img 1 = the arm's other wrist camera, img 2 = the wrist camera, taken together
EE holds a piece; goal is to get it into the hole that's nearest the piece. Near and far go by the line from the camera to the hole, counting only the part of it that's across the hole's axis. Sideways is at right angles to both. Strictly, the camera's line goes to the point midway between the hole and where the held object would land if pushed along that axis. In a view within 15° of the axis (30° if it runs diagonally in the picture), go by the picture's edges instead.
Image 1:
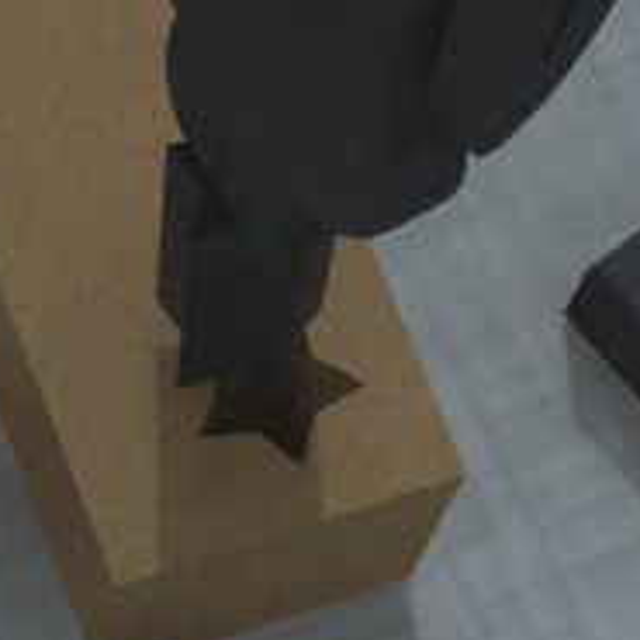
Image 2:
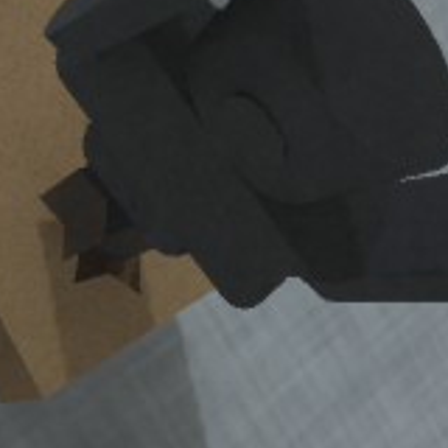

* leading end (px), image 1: (234, 334)
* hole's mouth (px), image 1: (271, 384)
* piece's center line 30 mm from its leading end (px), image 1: (269, 80)
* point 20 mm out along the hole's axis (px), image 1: (313, 243)
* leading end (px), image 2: (90, 216)
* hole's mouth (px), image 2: (111, 239)
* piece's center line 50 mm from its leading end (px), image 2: (224, 136)
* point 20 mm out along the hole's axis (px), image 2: (167, 218)
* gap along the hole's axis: 3 mm
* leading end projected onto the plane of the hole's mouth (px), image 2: (83, 219)
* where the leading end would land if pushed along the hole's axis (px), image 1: (230, 351)

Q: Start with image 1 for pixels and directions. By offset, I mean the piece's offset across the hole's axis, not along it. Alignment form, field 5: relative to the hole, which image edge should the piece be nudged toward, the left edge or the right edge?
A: Right edge

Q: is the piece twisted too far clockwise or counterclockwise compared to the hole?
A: counterclockwise

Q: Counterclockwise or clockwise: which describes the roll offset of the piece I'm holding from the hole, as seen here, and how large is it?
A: Counterclockwise, 9°.

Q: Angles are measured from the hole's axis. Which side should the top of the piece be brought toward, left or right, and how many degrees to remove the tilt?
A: Right, 5°

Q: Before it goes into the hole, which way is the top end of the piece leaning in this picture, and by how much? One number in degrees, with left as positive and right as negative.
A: 5°

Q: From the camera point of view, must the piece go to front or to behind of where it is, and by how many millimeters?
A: To front, 3 mm

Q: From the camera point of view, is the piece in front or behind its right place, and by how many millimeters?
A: Behind, 3 mm

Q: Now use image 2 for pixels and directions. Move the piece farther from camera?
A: Yes

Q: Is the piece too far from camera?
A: No

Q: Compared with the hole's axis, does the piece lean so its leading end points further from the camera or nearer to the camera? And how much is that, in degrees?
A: further, 4 degrees

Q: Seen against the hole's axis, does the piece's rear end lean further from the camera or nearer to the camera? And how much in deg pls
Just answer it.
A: nearer, 4 degrees
